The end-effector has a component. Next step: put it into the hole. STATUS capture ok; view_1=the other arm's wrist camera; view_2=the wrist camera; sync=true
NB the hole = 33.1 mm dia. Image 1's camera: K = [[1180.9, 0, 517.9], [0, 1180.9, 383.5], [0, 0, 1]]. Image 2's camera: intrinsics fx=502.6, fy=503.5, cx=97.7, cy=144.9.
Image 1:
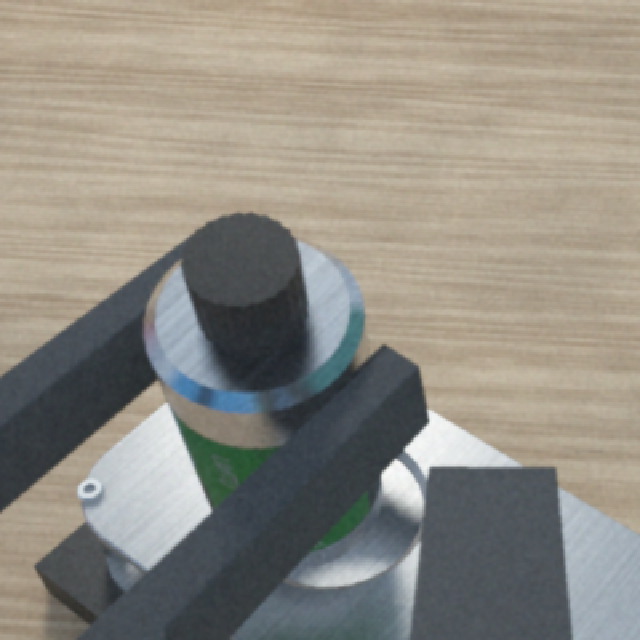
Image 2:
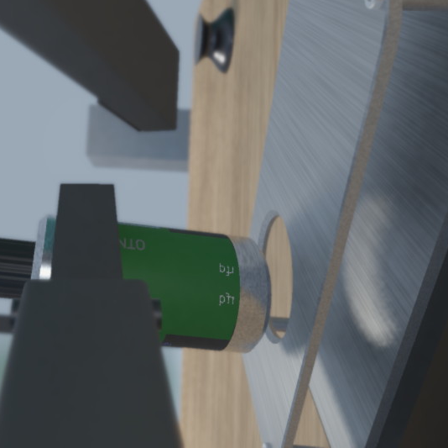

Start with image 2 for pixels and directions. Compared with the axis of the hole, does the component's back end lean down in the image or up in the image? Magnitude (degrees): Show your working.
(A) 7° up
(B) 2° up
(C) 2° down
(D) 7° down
Leading end at [249, 293]
50 mm back along its center line: [68, 274]
If it were straight, that would be at [68, 280]
The difference has a component of 6.4 px up in the image
At about 3.8 px/mm, that's 6.4 / 3.8 = 1.7 mm
Its back end leans asin(1.7 / 50) = 2° that way, so its leading end points down in the image
=> B

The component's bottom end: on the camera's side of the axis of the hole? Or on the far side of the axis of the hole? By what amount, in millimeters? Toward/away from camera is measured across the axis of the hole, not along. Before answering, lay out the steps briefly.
Image 2: leading end at [249, 293], hole at [271, 274]
Image 1: leading end at [299, 495], hole at [334, 506]
Let g be the gap along the axis, d the offset away from image 2's camera, and s the offset downward in image 2
s ≈ 5.5 mm
In image 2 it looks 5.7 mm out along the axis: 0.96 g + 0.26 d = 5.7
In image 1 it looks 3.1 mm out along the axis: 0.58 g + 0.8 d + 0.18 s = 3.1
Solving: g = 6.5 mm, d = -2.1 mm
=> Camera's side, 2.1 mm

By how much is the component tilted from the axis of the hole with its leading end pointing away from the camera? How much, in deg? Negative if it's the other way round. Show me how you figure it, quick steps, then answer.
If it were straight, the component would be seen about 77° from end-on
It's seen about 67° from end-on
Its back end leans 77 - 67 = 10° towards the camera, so its leading end points away from the camera
=> +10

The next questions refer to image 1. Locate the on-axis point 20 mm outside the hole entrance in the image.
[322, 440]

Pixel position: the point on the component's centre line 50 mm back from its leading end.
[262, 347]

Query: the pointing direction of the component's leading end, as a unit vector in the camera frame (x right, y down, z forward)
[-0.05, 0.51, 0.86]

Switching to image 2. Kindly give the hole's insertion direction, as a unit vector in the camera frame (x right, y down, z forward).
[1.00, 0.05, -0.07]

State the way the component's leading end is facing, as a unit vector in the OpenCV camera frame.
[0.99, 0.13, 0.09]

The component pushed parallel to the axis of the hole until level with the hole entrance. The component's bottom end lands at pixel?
[274, 295]

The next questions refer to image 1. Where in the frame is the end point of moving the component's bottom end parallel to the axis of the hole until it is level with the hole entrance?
[303, 515]

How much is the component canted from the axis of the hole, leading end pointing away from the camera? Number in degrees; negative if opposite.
+10

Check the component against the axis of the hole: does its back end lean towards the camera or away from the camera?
Towards
